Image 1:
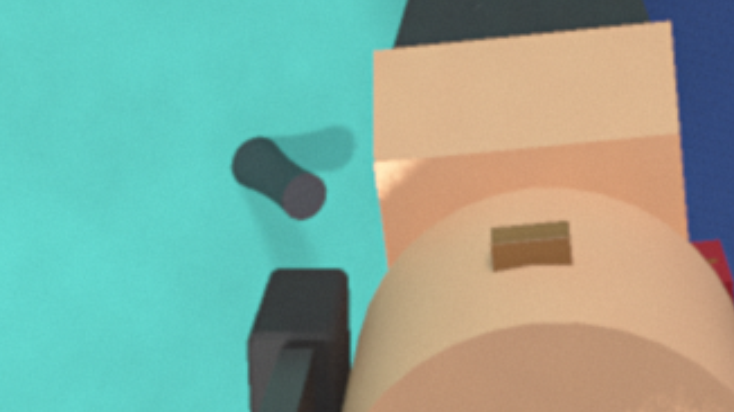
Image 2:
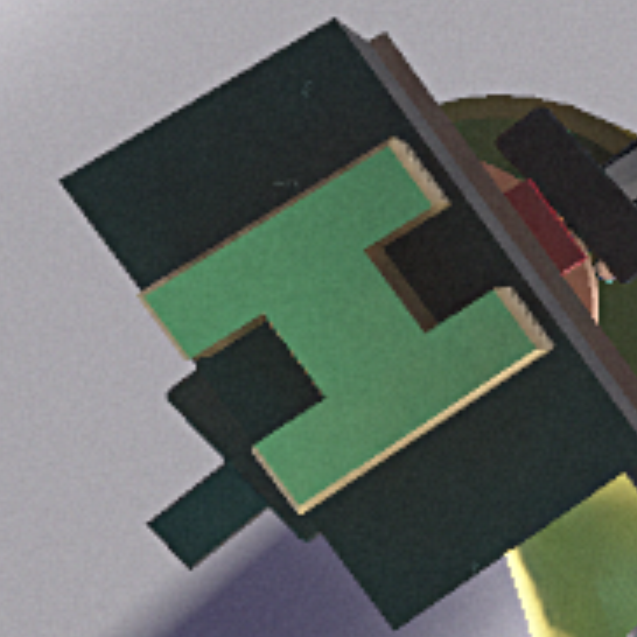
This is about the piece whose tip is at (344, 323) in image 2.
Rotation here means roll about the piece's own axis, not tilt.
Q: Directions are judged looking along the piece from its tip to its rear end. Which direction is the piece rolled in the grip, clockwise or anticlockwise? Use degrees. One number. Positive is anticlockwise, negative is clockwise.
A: -6

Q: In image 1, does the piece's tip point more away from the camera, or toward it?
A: away
